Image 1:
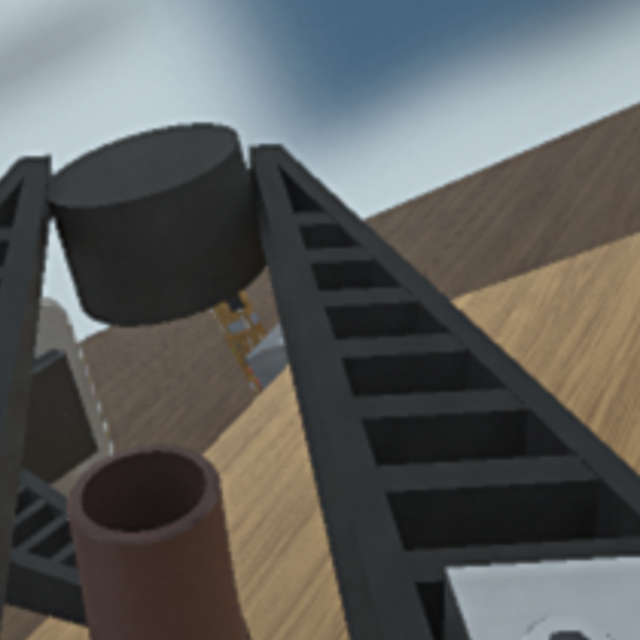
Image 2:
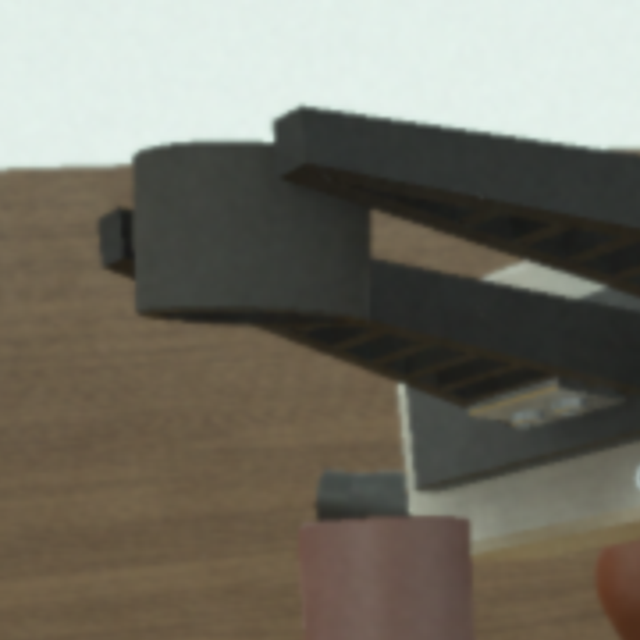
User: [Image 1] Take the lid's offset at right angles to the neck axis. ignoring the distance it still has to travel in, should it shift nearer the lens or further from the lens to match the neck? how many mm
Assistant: nearer the lens, 10 mm
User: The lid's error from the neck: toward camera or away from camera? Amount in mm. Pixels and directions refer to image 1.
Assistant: Away from camera, 10 mm.
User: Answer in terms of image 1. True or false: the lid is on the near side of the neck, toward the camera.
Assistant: False
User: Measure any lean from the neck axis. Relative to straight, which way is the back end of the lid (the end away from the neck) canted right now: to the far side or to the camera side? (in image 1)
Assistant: Far side
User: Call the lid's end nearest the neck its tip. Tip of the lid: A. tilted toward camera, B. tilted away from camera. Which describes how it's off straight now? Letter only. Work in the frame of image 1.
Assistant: A
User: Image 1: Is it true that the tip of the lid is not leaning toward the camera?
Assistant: No
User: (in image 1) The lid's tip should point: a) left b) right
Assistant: a
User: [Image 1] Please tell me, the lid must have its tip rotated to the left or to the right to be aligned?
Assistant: To the left.
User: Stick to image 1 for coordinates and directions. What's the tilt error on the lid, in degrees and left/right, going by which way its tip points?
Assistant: 7° right
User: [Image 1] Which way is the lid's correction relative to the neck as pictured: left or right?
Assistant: Left
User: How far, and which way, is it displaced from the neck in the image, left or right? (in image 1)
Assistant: 7 mm right
